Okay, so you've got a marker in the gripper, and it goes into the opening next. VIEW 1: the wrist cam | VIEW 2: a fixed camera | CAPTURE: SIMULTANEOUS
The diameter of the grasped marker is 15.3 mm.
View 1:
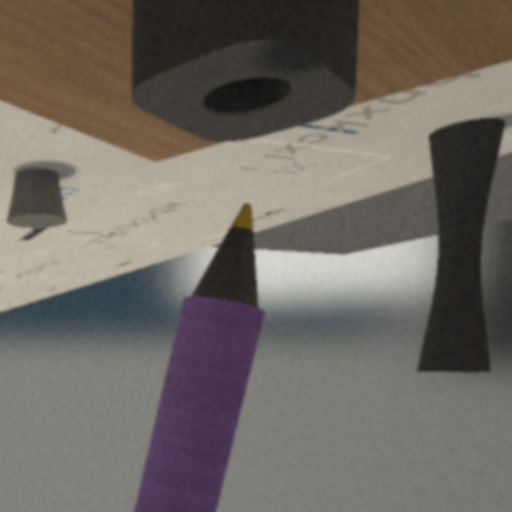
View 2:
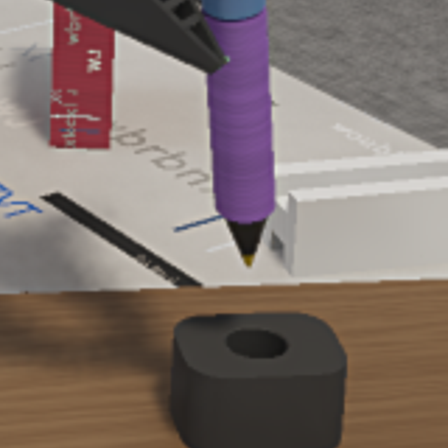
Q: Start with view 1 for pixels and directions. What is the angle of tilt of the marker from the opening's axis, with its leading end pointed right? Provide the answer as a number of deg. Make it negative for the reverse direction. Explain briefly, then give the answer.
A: Leading end at (247, 204)
50 mm back along its center line: (186, 460)
If it were straight, that would be at (240, 467)
The difference has a component of 54.0 px left
At about 5.36 px/mm, that's 54.0 / 5.36 = 10.1 mm
Its tail end leans asin(10.1 / 50) = 12° that way, so its leading end points right
So: 12
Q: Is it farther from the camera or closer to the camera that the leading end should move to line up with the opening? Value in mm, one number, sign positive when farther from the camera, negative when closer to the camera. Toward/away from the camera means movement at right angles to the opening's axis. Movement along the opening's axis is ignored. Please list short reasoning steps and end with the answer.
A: View 1: leading end at (247, 204), opening at (246, 97)
View 2: leading end at (248, 265), opening at (256, 342)
Let g be the gap along the axis, d the offset away from view 1's camera, and s the offset to the right in view 1
s ≈ 0.7 mm
In view 1 it looks 18.0 mm out along the axis: 0.93 g + 0.37 d = 18.0
In view 2 it looks -3.1 mm across the axis (right is positive): 0.98 d + 0.18 s = -3.1
Solving: g = 20.7 mm, d = -3.3 mm
So: 3.3
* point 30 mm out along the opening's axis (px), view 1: (242, 257)
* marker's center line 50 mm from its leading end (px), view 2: (239, 100)
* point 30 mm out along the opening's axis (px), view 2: (262, 235)
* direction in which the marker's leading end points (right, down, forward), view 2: [0.12, 0.89, 0.44]
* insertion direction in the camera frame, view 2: [-0.01, 0.96, 0.29]
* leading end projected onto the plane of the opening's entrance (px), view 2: (244, 338)
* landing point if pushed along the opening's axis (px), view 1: (250, 90)
